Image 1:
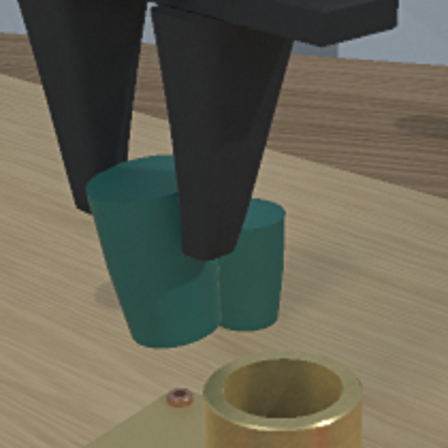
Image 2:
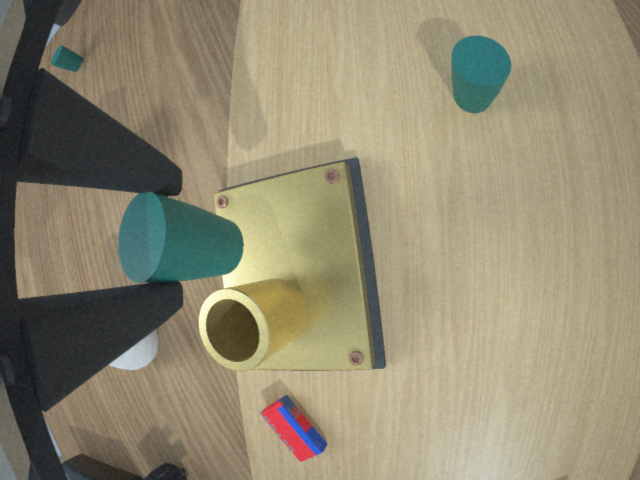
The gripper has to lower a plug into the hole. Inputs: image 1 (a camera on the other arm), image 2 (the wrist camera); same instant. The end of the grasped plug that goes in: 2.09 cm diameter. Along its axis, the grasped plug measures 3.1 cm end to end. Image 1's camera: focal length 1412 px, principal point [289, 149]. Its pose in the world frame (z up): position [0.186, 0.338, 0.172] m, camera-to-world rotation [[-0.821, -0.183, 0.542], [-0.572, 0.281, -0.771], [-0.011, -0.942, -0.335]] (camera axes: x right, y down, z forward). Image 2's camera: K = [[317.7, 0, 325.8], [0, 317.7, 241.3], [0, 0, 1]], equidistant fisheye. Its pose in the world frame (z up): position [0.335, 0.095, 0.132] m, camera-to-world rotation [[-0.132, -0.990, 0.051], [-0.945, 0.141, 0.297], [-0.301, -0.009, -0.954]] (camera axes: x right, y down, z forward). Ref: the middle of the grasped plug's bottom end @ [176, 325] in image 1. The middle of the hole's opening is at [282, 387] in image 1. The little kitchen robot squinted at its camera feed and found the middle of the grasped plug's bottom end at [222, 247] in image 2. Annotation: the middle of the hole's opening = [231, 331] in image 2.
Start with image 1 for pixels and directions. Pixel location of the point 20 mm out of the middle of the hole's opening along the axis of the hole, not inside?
[281, 285]
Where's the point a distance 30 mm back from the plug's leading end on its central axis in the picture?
[146, 180]
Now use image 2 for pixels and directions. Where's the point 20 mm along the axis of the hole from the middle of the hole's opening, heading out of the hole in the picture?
[191, 347]
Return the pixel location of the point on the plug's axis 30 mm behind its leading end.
[141, 236]
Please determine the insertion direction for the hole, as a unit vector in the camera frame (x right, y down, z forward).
[0.30, 0.01, 0.95]
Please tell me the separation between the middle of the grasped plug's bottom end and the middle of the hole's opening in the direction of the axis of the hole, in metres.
0.0033 m
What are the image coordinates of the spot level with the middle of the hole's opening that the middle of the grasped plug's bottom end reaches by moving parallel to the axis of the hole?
[228, 247]
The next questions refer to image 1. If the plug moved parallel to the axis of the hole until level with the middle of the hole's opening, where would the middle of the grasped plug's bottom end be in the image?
[177, 340]
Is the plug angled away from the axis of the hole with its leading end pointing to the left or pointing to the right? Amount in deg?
Right, 8°
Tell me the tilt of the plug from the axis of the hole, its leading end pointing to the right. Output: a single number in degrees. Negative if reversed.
8
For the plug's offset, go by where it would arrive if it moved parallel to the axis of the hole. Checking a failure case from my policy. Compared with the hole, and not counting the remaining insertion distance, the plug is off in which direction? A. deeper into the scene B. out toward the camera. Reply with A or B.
A
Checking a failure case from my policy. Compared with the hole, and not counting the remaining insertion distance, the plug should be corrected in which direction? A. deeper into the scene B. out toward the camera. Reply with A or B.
B
